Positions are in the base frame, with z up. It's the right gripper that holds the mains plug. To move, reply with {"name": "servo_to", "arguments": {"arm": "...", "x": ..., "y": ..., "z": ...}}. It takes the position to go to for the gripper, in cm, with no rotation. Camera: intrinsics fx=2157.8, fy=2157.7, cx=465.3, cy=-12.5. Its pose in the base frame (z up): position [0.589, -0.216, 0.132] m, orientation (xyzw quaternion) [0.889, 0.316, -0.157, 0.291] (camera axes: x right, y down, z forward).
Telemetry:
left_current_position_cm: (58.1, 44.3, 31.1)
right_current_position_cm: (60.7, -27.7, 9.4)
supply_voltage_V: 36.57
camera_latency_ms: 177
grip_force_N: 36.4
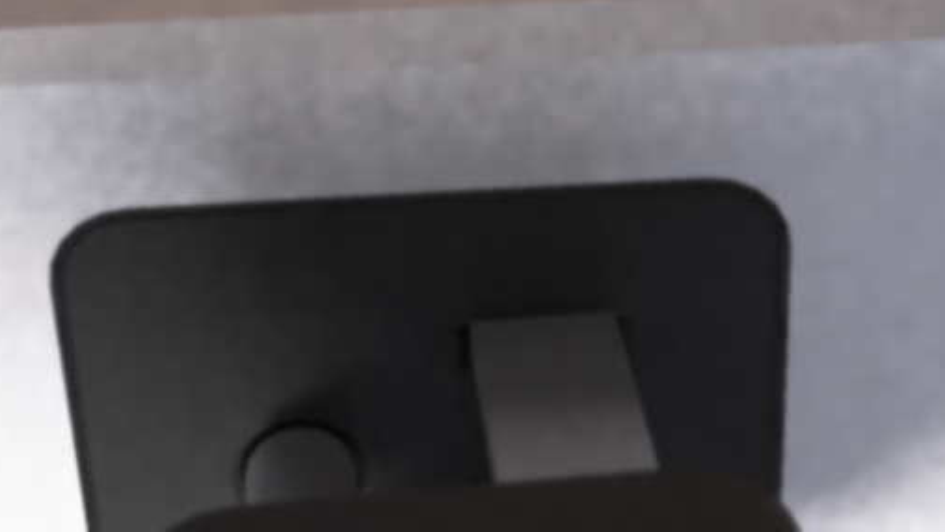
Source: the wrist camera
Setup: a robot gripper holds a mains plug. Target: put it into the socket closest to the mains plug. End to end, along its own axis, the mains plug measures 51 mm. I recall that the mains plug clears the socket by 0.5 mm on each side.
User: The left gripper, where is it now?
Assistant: (58.1, 44.3, 31.1)
